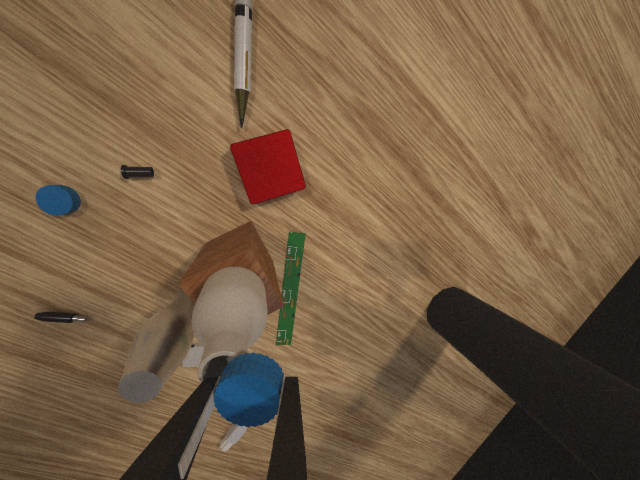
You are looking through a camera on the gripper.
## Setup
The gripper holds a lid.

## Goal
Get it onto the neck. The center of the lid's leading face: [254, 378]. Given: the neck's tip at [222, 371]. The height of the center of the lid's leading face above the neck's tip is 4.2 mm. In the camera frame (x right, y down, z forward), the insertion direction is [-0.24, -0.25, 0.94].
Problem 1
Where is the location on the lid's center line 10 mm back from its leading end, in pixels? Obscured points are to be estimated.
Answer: [248, 398]
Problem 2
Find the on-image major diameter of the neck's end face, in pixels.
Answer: 50
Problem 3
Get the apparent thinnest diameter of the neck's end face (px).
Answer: 39
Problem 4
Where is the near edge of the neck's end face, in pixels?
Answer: [223, 351]
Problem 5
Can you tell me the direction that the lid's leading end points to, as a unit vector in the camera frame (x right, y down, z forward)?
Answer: [-0.01, -0.27, 0.96]
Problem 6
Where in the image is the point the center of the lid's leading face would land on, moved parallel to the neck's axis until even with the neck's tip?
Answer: [254, 370]
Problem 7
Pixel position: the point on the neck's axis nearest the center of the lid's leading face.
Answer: [221, 379]
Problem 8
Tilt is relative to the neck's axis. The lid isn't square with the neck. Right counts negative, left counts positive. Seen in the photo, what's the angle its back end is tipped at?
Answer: 13°
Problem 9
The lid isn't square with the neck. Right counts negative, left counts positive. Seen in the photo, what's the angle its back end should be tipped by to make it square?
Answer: -13°
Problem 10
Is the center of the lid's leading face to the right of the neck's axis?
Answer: Yes
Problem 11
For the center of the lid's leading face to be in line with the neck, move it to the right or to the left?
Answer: Left
